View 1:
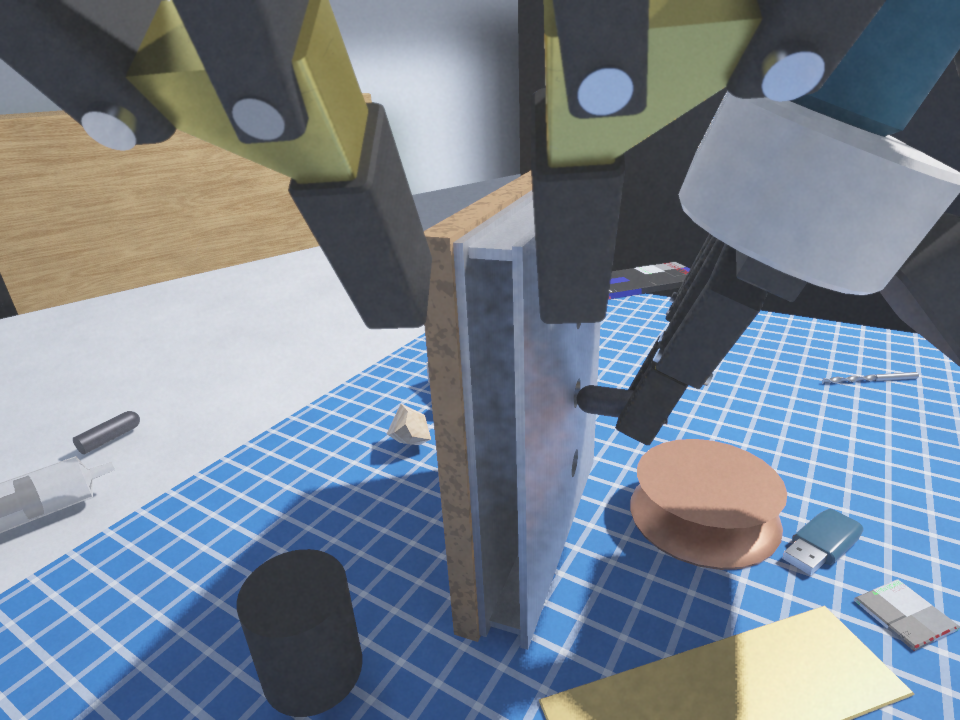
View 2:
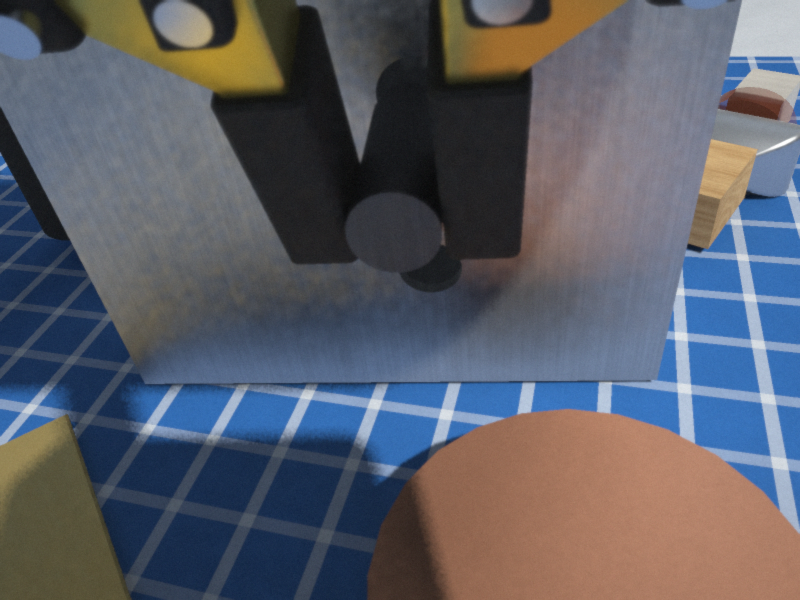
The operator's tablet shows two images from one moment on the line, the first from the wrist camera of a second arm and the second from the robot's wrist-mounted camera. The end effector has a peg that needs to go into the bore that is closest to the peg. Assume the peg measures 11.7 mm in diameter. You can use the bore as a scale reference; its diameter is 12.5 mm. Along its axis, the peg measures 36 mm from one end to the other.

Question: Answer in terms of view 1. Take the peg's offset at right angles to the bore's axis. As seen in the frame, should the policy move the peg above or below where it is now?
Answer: Above

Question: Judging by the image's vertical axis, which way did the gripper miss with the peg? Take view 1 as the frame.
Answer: Down

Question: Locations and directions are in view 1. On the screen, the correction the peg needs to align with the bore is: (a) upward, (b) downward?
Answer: (a) upward
